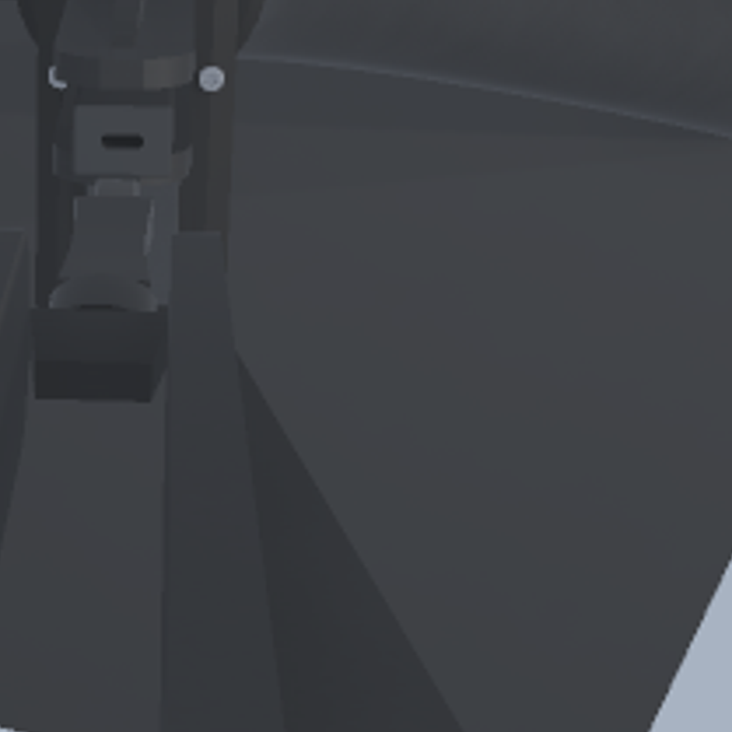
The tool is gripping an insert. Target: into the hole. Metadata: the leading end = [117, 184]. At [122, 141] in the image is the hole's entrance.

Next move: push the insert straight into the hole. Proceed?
Yes. It's lined up and straight, so push it straight in.
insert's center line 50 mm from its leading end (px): [102, 308]
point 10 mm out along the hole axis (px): [120, 158]
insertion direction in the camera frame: [0.07, -0.35, 0.94]
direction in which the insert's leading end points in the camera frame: [0.07, -0.35, 0.94]
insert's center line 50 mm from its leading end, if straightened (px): [102, 308]
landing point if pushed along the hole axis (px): [122, 140]
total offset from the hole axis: 0.1 mm
